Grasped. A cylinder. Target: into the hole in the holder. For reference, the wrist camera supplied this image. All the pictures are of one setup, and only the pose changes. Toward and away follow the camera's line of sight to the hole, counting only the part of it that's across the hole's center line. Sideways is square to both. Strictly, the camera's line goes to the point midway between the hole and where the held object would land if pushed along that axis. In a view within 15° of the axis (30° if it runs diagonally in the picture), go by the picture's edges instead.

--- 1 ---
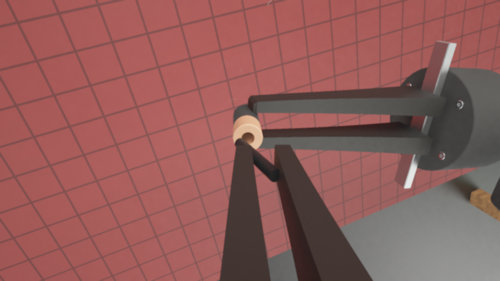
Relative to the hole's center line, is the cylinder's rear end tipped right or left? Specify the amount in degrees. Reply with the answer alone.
right, 21 degrees
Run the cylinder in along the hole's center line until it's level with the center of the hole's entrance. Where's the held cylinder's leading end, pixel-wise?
(239, 140)
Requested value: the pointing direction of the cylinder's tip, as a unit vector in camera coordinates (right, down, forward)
[-0.40, -0.33, 0.85]
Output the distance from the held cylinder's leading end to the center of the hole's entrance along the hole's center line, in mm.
4.0 mm

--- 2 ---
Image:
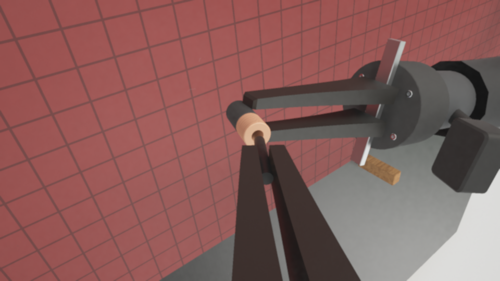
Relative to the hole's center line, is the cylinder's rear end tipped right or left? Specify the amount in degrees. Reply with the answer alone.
left, 11 degrees
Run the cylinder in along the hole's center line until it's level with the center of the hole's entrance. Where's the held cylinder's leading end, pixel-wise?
(253, 134)
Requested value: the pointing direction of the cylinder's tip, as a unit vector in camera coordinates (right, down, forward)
[-0.05, -0.39, 0.92]
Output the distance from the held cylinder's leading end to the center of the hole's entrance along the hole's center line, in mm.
7.8 mm

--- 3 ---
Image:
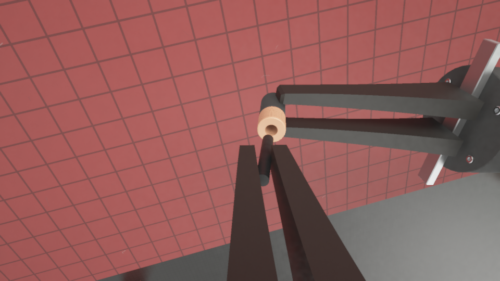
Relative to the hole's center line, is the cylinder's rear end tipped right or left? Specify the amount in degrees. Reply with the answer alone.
left, 1 degree
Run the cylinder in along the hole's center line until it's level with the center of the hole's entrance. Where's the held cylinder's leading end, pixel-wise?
(268, 128)
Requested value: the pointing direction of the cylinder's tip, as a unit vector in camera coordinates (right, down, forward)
[0.11, -0.43, 0.90]
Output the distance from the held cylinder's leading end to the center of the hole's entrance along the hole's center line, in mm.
10.8 mm

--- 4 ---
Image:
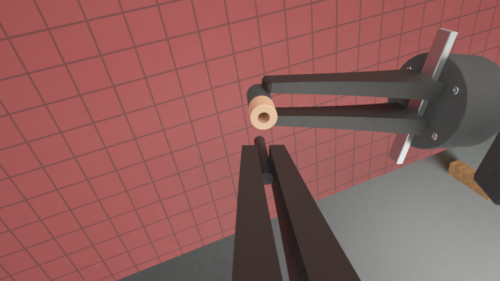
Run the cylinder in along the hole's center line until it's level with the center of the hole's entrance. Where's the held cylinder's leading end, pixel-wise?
(255, 123)
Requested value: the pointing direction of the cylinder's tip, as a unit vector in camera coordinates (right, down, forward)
[-0.05, -0.39, 0.92]
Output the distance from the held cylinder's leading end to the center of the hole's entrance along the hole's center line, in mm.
19.8 mm

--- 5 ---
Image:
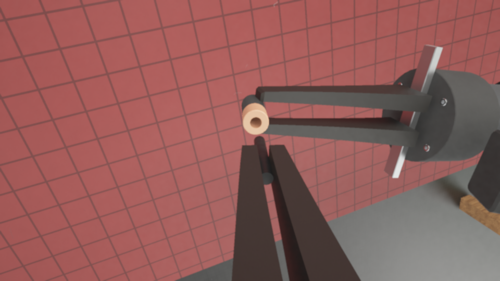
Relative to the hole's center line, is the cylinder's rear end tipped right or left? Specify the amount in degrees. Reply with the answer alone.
0 degrees
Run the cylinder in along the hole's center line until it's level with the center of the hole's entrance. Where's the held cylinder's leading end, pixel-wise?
(255, 122)
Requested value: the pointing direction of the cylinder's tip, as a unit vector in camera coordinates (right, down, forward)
[-0.05, -0.39, 0.92]
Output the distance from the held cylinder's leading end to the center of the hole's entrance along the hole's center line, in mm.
26.3 mm

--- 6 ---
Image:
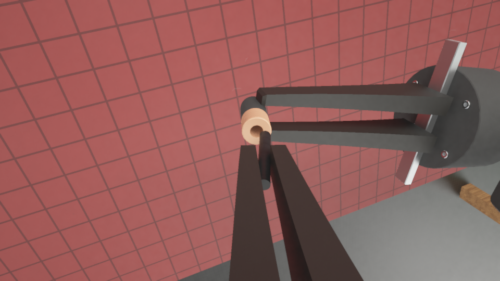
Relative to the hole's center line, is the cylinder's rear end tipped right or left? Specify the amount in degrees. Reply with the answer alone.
left, 7 degrees
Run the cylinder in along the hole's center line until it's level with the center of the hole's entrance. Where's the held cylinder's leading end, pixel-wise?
(264, 132)
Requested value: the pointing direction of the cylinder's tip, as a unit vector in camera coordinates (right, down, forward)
[0.06, -0.53, 0.85]
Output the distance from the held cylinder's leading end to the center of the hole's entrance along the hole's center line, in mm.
3.8 mm
